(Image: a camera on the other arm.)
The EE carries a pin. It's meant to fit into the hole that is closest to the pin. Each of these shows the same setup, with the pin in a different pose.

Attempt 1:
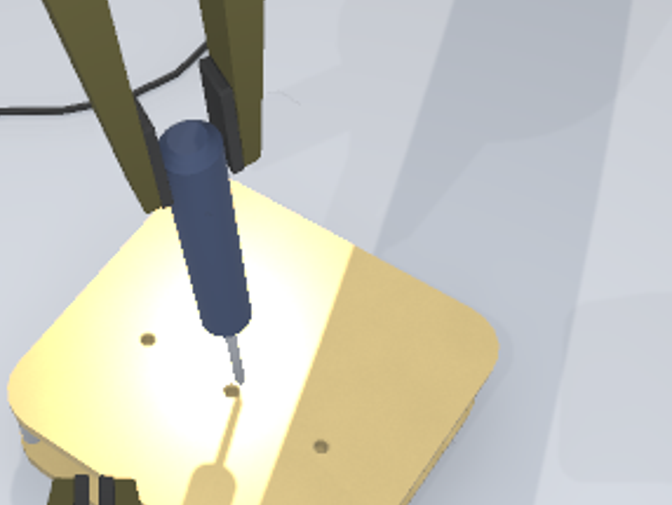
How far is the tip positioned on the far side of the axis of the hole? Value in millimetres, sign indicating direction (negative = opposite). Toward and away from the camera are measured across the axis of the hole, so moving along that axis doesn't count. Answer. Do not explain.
0.6

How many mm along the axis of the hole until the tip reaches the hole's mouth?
1.8 mm

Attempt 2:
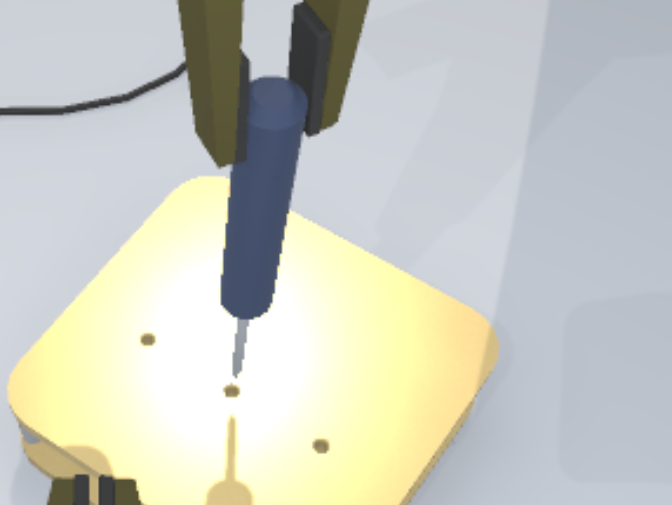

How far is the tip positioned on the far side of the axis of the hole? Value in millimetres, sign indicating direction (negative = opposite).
-0.9

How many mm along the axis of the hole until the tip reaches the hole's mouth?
7.5 mm

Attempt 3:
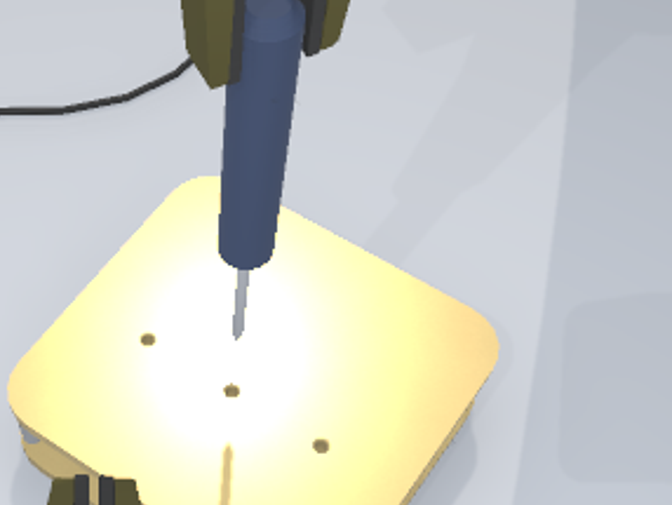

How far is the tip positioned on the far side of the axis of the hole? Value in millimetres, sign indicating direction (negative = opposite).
0.0

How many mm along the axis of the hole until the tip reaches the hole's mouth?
20.7 mm

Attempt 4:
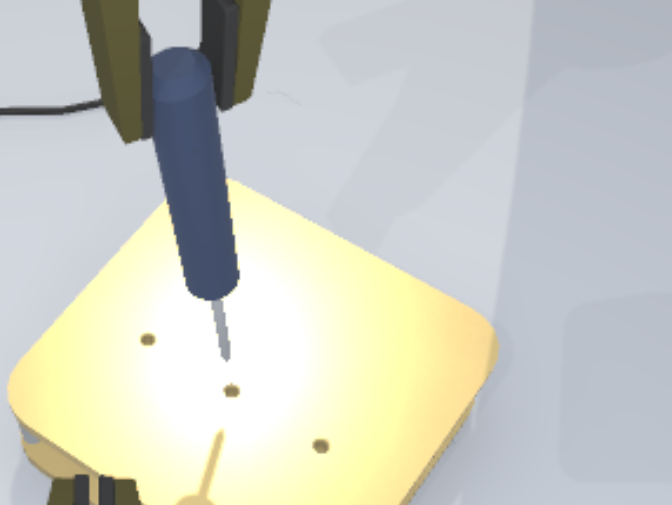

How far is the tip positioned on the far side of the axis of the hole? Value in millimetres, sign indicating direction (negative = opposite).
-0.8

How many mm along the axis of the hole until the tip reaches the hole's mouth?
13.7 mm
